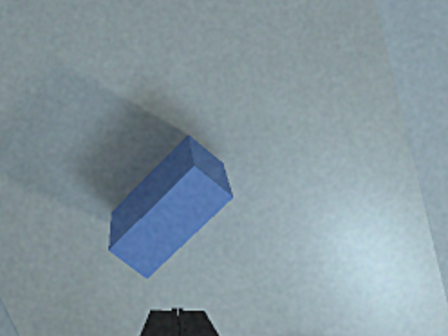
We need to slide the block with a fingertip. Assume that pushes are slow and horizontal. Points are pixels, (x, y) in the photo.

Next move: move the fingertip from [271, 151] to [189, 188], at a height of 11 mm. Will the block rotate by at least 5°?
No.
